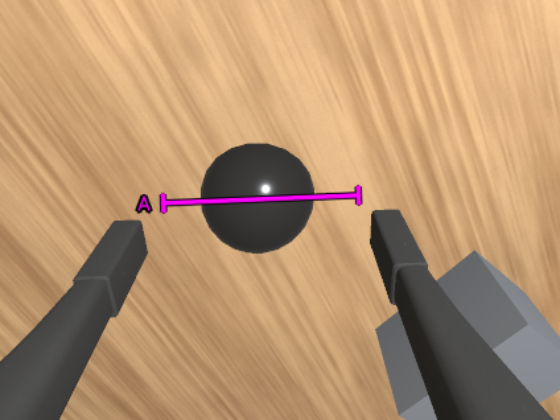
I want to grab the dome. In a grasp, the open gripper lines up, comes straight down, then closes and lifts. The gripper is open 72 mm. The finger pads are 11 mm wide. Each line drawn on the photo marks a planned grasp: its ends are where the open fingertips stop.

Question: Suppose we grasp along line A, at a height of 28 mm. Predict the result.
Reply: The fingers miss it, and close on air.
